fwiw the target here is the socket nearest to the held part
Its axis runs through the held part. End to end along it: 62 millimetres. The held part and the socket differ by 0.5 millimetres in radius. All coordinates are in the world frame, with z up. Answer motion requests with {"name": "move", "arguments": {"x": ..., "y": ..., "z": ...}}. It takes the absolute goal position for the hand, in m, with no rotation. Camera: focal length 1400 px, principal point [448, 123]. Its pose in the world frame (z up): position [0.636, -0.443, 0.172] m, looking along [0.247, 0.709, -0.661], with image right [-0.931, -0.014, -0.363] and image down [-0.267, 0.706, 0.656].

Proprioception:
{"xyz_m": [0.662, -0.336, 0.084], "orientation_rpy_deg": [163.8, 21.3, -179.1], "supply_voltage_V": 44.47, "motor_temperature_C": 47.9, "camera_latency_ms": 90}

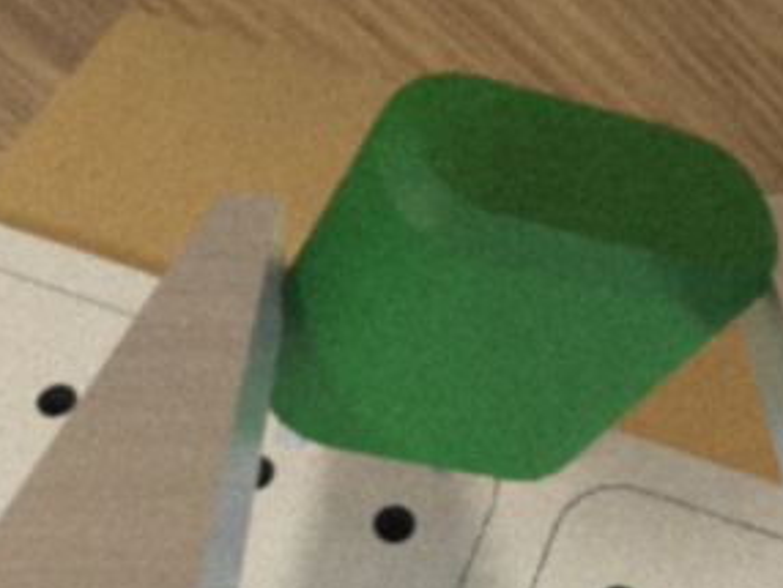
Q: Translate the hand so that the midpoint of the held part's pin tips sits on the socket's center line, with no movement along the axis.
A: {"name": "move", "arguments": {"x": 0.667, "y": -0.336, "z": 0.087}}
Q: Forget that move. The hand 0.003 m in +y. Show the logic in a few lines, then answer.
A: Now at [0.662, -0.336, 0.084]
Move by [0.000, 0.003, 0.000]
x: 0.662 + 0.000 = 0.662
y: -0.336 + 0.003 = -0.333
z: 0.084 + 0.000 = 0.084
So: {"name": "move", "arguments": {"x": 0.662, "y": -0.333, "z": 0.084}}
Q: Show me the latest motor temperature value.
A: 47.9 C
